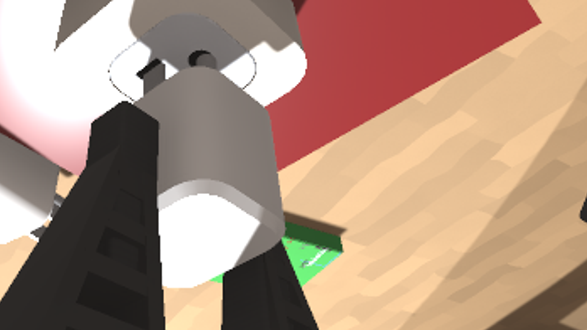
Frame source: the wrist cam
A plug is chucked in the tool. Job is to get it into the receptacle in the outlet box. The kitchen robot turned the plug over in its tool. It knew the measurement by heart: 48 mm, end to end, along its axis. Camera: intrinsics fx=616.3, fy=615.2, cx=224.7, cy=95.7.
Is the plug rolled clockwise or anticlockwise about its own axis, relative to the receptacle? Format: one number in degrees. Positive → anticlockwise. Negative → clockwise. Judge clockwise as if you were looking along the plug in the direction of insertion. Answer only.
0

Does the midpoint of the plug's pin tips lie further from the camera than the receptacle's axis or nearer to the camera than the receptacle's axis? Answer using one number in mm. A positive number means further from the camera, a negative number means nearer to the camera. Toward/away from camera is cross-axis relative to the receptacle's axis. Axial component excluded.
-1.0

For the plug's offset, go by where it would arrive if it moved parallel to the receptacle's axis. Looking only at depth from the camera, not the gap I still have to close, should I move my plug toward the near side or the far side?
Toward the far side.

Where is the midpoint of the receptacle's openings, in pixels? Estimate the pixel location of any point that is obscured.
(183, 72)

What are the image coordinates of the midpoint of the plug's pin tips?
(188, 72)

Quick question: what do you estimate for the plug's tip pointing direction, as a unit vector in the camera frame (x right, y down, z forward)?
[-0.05, -0.70, 0.71]

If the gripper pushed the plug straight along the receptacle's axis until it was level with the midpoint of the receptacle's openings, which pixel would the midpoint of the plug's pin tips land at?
(188, 69)

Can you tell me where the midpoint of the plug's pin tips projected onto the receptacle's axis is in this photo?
(183, 75)

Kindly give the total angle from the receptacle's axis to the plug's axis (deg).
0
